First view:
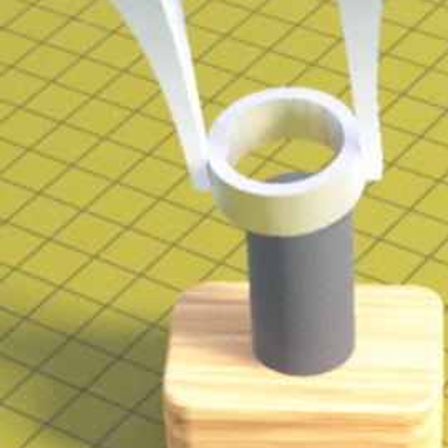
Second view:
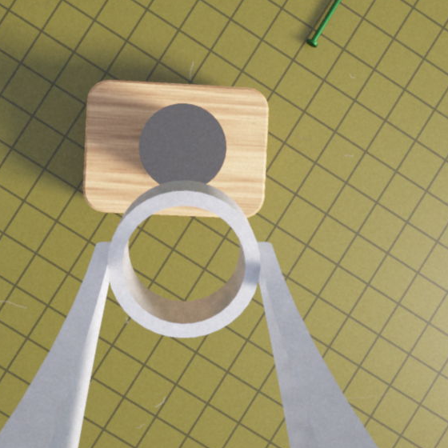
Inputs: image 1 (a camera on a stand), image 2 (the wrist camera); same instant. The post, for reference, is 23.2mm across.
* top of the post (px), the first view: (298, 203)
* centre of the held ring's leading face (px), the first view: (288, 182)
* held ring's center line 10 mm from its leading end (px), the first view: (283, 147)
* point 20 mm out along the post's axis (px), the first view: (295, 127)
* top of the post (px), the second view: (182, 147)
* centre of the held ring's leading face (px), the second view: (183, 248)
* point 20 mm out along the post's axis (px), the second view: (187, 144)
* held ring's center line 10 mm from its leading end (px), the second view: (183, 262)
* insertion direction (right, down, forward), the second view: [-0.05, -0.01, 1.00]
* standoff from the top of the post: 22.8 mm
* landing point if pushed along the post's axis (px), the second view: (179, 235)
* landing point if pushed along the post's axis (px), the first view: (292, 270)
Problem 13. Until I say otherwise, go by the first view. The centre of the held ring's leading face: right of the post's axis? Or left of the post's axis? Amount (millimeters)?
1.9 mm left
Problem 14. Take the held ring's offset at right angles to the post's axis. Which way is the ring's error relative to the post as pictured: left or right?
Left
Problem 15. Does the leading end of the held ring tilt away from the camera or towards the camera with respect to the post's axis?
away
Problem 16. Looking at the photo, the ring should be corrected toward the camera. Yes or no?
No
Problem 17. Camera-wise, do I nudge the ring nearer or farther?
farther
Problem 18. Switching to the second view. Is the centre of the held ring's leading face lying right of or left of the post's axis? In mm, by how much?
0.9 mm left
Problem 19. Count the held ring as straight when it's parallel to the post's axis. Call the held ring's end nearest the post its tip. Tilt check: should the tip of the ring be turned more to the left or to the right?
left
